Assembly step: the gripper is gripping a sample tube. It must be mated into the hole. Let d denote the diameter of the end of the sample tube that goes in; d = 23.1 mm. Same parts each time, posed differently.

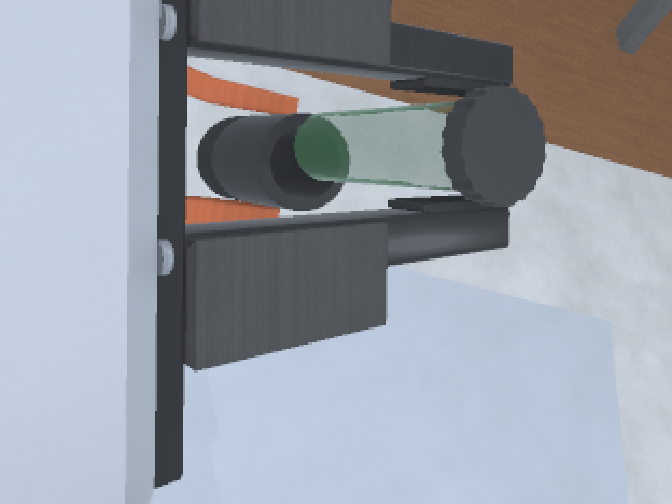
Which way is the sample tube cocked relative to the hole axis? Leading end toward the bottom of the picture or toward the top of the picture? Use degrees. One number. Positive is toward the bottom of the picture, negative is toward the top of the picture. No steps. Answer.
0.8
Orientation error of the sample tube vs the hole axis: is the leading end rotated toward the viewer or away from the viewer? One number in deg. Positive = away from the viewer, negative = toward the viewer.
0.7
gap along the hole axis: 10.3 mm

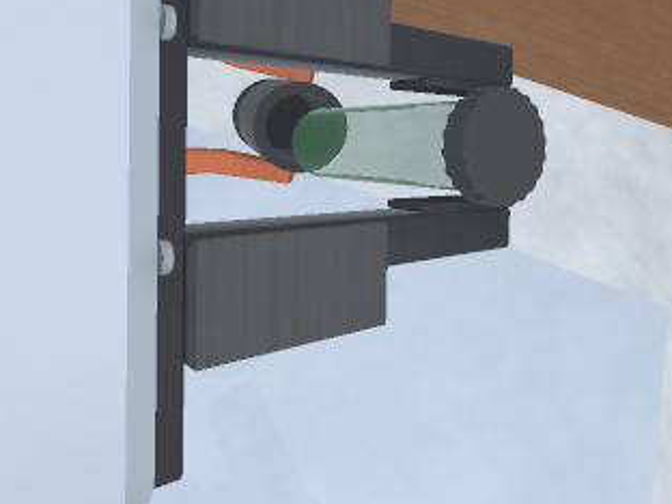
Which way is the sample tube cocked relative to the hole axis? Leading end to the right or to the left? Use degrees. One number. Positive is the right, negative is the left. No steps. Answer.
-15.0
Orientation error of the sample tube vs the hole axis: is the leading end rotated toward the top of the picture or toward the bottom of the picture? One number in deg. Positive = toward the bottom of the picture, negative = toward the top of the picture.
4.8
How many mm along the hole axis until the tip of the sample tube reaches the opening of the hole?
Can't tell exactly from nearly end-on: probably 21 to 46 mm. A look from the side would help.

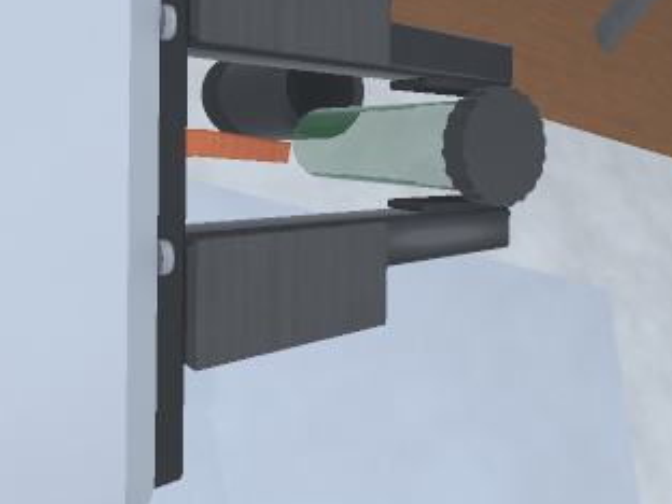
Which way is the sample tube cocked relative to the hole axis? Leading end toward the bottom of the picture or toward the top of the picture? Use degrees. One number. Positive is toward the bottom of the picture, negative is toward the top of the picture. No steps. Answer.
-0.5
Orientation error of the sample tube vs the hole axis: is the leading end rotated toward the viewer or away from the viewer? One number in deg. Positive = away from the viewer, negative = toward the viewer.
2.3
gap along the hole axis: 0.6 mm

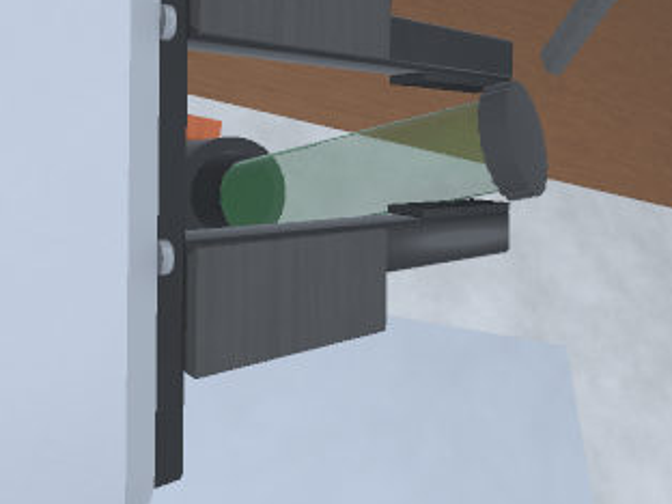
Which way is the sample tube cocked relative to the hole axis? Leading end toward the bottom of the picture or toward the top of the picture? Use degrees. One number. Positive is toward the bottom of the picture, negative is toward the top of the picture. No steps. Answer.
10.3
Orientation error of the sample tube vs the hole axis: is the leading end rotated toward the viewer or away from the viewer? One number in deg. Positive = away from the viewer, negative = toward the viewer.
-16.9
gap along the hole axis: 9.6 mm

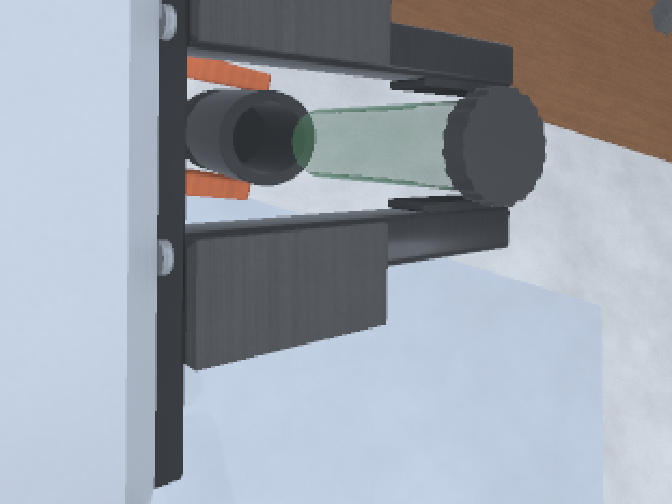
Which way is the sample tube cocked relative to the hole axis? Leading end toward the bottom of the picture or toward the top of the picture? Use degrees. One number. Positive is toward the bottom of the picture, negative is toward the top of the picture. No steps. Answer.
3.8
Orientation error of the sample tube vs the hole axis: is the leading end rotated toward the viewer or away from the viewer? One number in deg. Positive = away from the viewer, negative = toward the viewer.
-2.7
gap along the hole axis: 23.9 mm

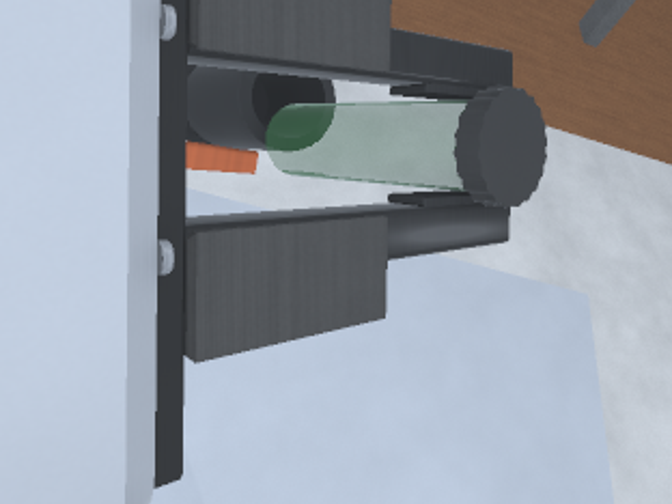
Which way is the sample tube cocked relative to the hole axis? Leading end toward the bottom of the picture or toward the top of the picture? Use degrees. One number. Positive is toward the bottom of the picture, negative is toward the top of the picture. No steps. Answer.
-0.7
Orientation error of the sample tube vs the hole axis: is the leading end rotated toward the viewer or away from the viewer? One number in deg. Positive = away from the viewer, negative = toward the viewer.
-4.3
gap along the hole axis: 2.5 mm

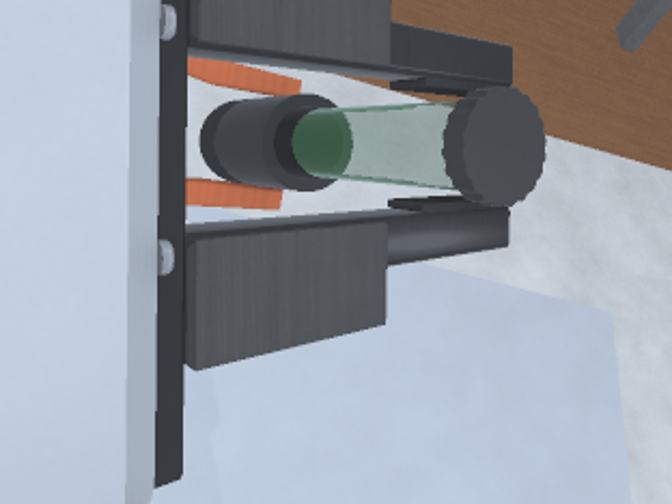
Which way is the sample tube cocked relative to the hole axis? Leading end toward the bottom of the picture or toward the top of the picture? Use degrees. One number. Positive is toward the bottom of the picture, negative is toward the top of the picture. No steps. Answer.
0.0
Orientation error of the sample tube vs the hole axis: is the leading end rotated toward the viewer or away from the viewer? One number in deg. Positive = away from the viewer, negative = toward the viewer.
0.0
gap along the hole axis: 9.2 mm

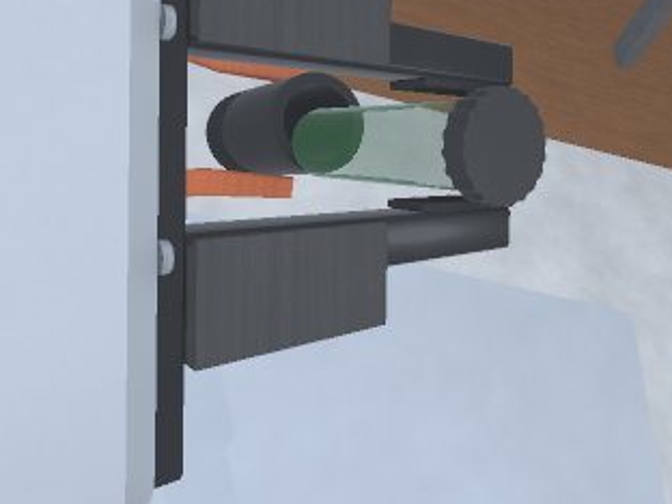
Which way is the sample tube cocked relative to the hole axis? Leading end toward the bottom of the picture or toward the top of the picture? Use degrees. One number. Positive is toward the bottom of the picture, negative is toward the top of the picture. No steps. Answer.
-4.0
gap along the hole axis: 0.9 mm
